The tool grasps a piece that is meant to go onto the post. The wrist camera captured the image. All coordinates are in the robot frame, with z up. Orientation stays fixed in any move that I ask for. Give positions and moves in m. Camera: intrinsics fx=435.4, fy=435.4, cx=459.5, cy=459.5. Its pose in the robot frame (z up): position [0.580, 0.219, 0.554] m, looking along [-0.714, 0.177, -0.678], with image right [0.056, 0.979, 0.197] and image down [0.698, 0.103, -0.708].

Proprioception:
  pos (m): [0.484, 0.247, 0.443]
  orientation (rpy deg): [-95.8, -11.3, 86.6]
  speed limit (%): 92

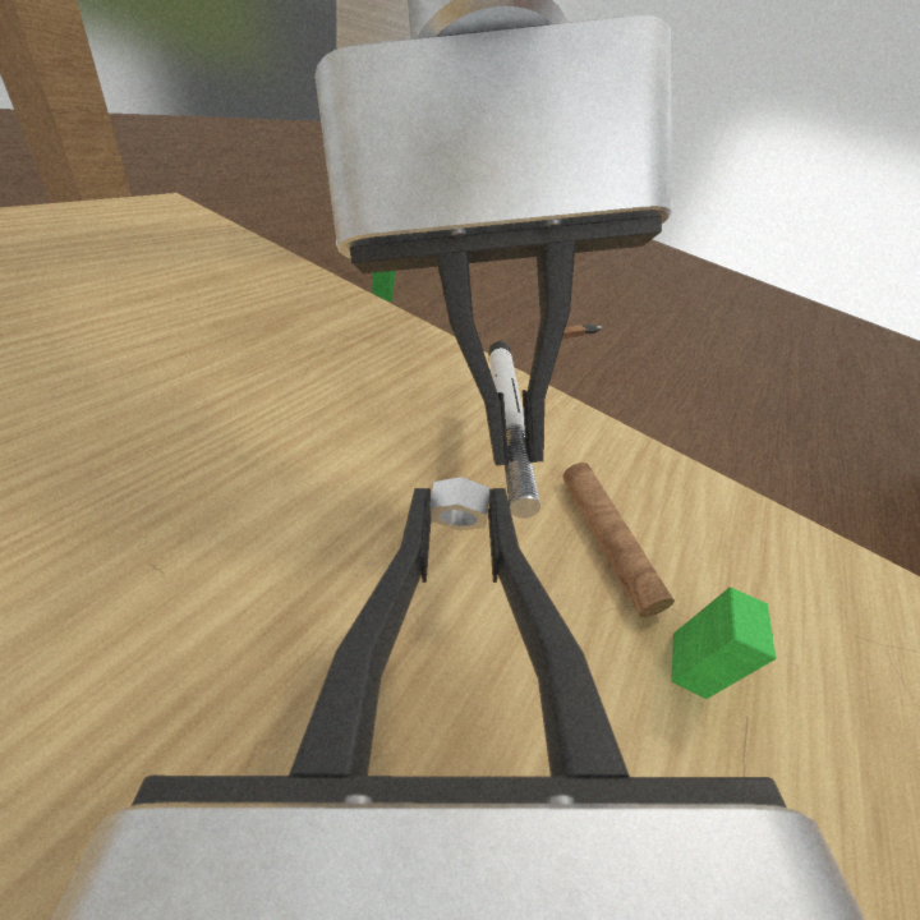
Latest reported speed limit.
92%
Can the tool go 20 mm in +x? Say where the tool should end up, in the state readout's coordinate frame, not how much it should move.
[0.504, 0.247, 0.443]
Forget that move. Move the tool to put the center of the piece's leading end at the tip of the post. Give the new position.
[0.483, 0.273, 0.436]
